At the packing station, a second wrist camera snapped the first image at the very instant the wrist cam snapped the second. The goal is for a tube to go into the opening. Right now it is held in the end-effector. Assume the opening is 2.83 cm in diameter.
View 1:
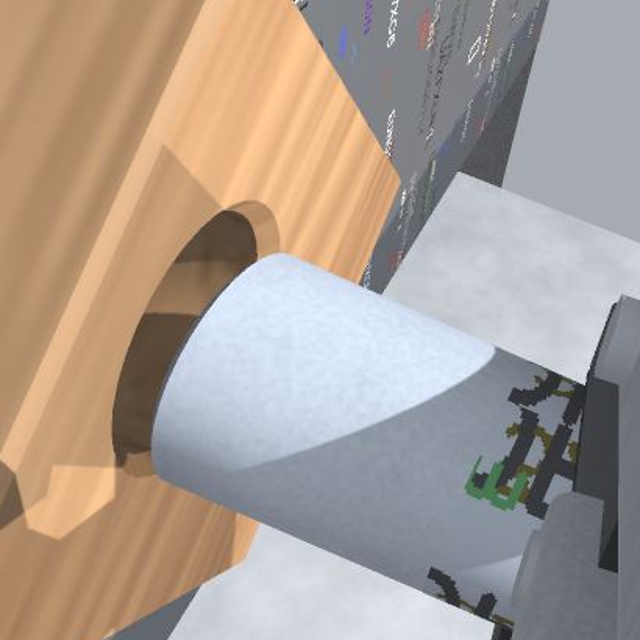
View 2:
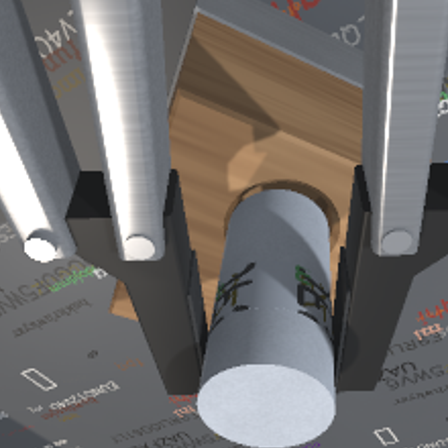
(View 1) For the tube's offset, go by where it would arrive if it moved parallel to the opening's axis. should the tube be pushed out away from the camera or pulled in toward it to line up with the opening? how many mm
pushed out away from the camera, 1 mm

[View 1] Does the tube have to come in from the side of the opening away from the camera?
No

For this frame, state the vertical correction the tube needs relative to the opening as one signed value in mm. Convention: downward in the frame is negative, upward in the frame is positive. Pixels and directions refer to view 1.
+2 mm

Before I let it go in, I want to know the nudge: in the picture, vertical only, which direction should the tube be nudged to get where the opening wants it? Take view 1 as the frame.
Up

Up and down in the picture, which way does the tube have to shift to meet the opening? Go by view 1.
Up

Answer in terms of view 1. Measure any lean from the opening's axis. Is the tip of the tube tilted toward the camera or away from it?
away

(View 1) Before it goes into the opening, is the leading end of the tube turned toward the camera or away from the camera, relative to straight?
away

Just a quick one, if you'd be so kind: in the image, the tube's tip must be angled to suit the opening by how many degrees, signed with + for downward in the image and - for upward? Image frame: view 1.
+3°

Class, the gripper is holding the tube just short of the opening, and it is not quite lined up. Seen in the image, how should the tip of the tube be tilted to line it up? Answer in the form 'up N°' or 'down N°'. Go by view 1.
down 3°
